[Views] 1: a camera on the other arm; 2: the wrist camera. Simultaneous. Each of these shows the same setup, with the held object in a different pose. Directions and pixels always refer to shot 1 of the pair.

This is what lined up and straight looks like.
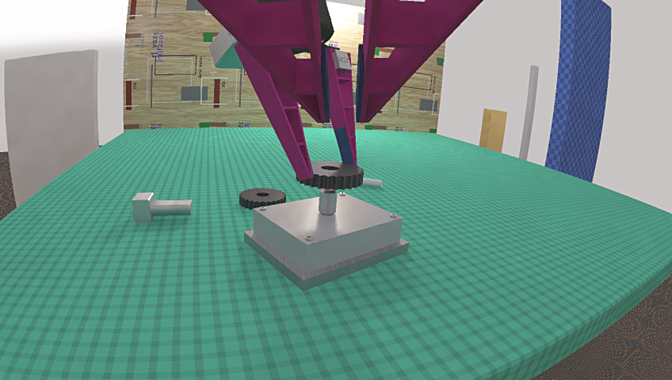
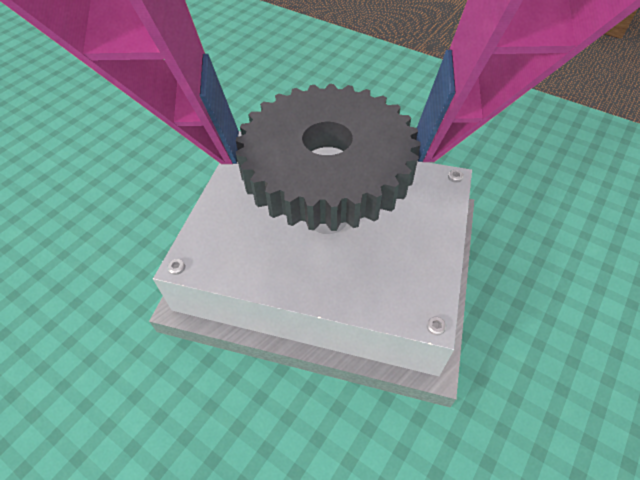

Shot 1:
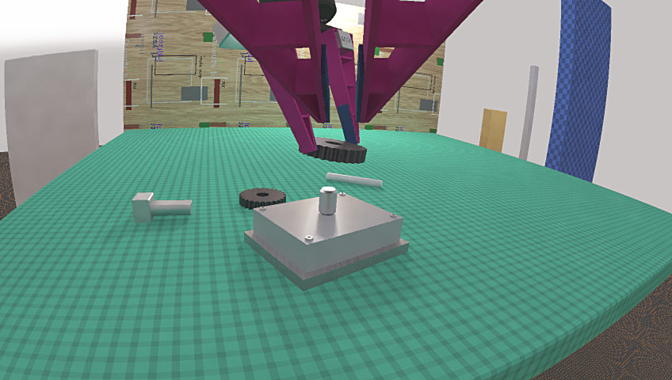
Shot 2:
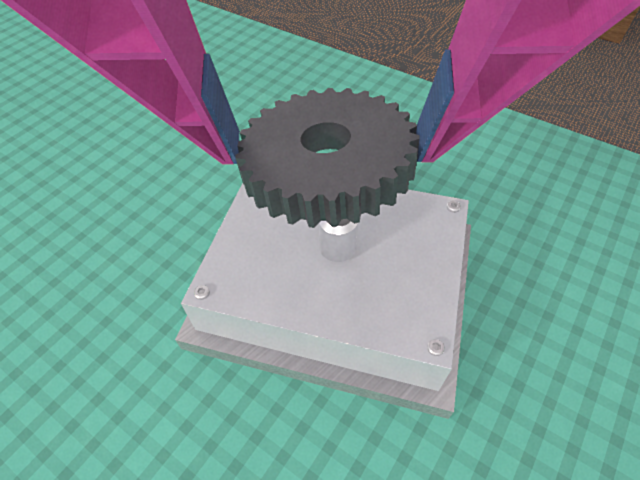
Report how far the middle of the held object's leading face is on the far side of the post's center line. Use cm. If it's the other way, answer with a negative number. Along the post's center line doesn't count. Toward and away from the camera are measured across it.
0.37
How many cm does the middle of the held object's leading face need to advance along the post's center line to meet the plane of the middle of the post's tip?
2.45 cm

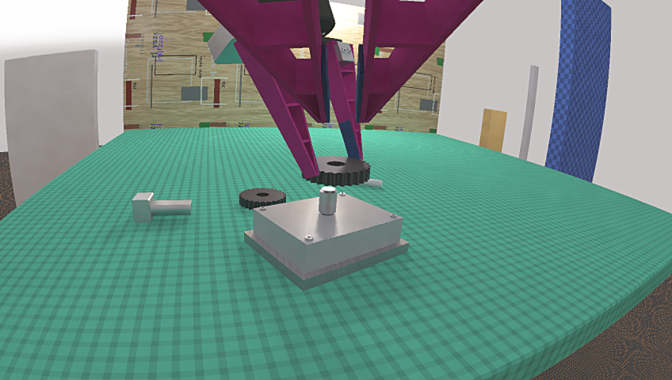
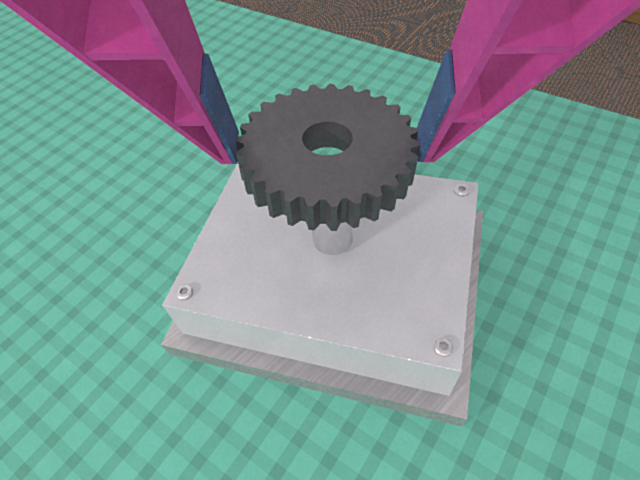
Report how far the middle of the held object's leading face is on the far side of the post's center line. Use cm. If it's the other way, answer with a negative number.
-0.29
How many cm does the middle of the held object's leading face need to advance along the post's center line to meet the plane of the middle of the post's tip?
1.09 cm

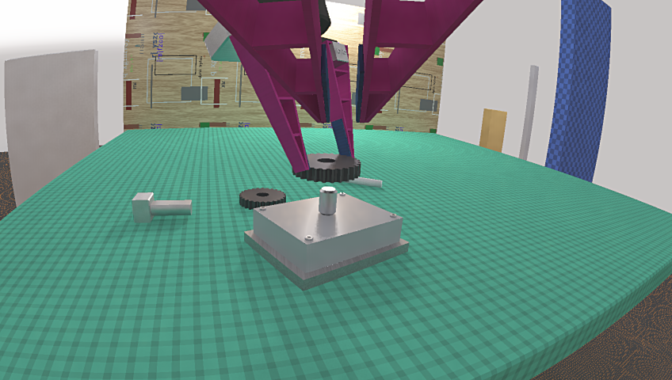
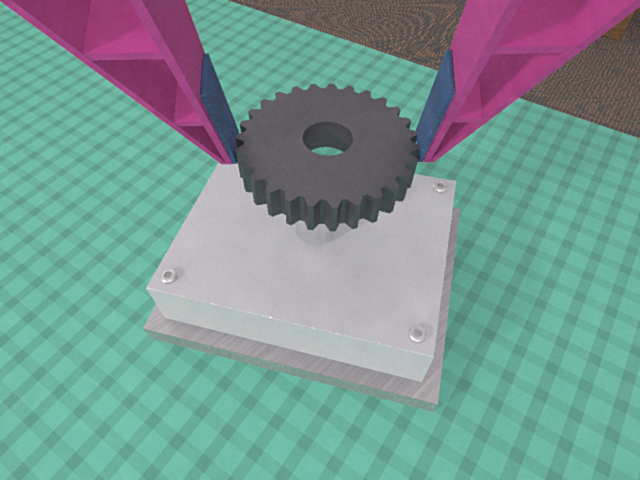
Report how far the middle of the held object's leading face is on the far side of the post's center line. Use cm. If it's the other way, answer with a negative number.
-0.30
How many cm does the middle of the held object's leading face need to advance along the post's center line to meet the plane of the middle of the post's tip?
1.27 cm

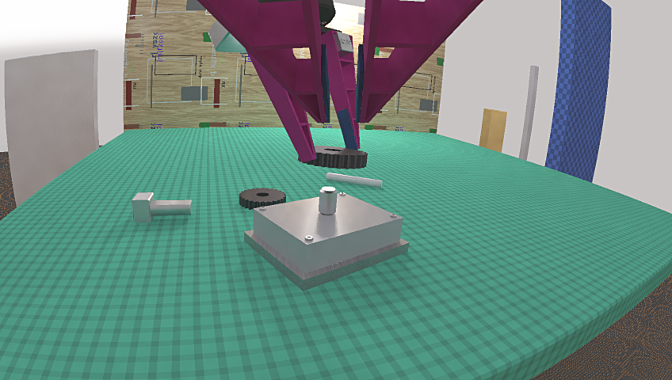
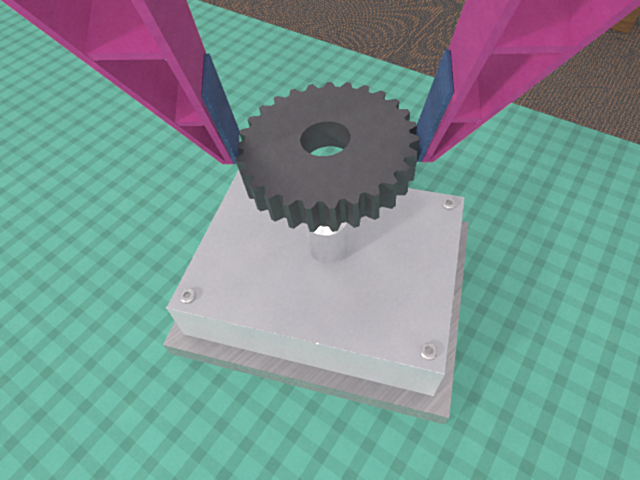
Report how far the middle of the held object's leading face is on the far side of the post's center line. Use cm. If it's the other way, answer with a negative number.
-0.21
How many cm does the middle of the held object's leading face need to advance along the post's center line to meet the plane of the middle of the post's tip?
2.03 cm

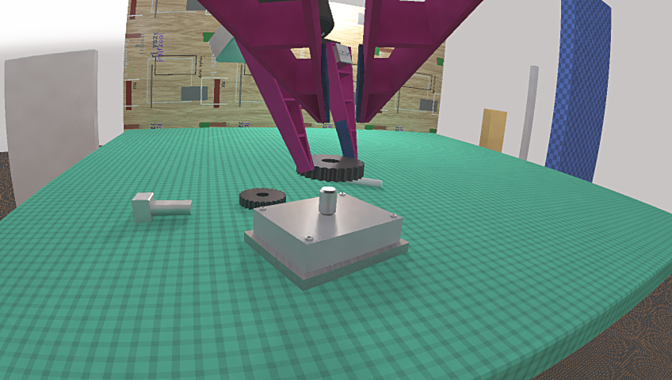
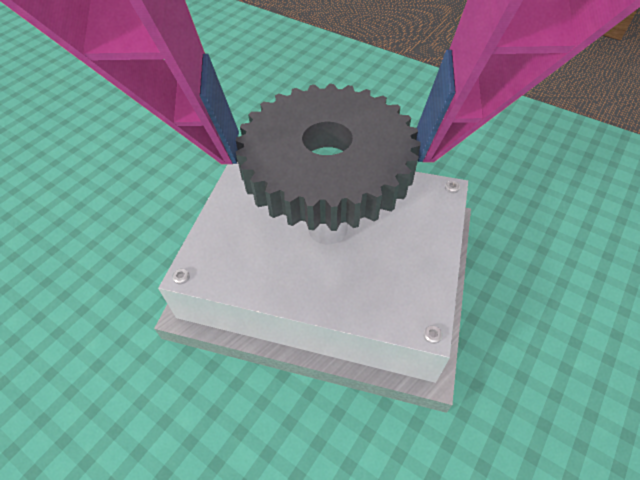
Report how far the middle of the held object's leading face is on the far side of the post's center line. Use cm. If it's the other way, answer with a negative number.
0.00
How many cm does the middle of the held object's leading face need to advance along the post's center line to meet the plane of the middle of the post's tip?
1.19 cm
